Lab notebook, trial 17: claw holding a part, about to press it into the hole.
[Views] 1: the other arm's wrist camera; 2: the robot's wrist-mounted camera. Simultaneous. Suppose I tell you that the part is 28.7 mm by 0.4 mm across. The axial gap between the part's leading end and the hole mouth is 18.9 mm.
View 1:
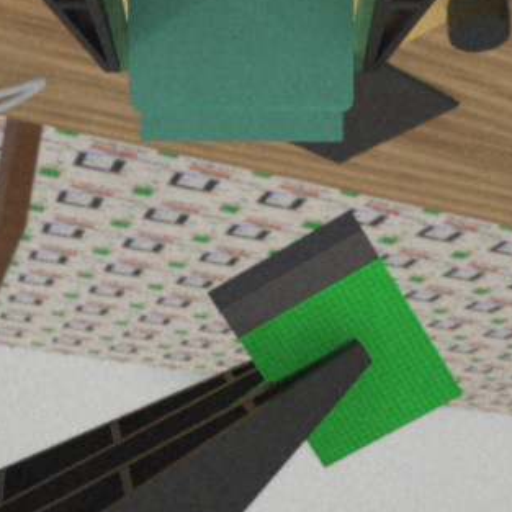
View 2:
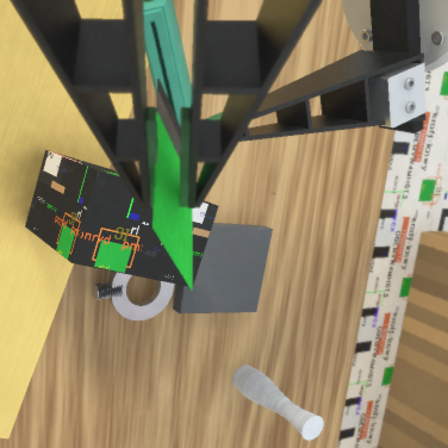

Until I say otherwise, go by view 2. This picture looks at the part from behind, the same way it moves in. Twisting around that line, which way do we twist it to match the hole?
Clockwise.
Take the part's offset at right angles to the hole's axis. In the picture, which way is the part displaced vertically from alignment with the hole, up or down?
Down
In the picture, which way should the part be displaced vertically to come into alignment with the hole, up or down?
Up
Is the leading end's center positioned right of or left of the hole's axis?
right
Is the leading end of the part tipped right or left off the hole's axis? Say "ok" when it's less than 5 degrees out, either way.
ok
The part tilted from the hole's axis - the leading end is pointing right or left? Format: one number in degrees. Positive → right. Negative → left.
-1
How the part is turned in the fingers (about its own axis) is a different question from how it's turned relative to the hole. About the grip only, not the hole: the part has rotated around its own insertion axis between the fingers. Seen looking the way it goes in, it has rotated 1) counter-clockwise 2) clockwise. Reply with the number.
1
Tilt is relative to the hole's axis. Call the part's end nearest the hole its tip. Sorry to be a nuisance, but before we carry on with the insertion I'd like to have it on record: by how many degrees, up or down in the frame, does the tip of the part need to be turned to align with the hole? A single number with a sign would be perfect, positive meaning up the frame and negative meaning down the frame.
-32°
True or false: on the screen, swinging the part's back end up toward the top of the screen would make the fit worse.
False
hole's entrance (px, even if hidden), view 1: (241, 140)
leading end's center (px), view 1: (277, 251)
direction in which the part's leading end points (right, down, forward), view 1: [-0.53, -0.82, -0.21]
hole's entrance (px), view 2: (165, 79)
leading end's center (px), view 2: (176, 120)
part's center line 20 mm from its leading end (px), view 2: (175, 186)
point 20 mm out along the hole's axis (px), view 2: (160, 98)
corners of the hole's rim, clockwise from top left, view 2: (150, 23), (154, 22), (179, 131), (175, 132)
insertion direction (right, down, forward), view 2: [0.04, -0.51, 0.86]
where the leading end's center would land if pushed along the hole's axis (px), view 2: (179, 100)
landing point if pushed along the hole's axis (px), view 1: (278, 141)
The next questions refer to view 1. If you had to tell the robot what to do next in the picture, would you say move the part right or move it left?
I'd say move it left.
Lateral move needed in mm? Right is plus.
-6 mm
